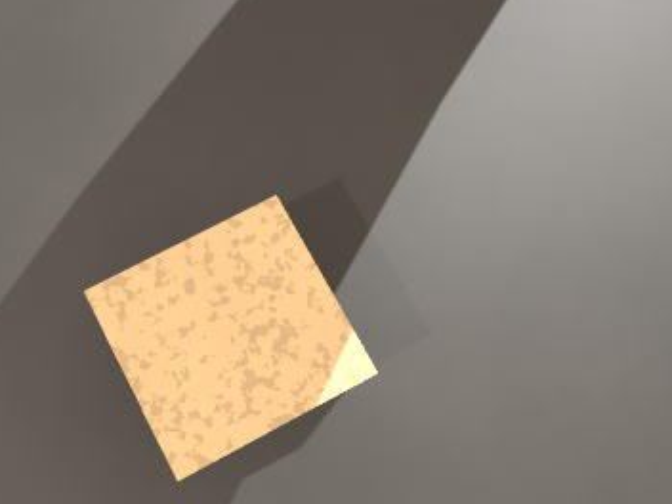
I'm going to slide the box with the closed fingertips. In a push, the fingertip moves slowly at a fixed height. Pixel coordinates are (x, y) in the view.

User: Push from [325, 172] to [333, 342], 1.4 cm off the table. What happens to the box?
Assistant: It slides, and turns clockwise by about 15° (seen from above).
